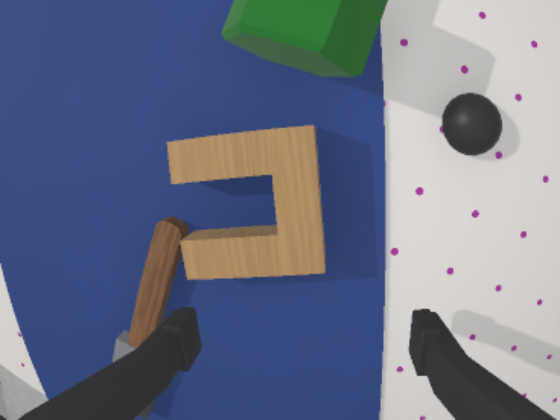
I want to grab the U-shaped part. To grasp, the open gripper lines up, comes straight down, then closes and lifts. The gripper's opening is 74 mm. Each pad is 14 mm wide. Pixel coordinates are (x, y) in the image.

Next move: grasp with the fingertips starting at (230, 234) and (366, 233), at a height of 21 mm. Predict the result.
A finger hits the U-shaped part on the way in.
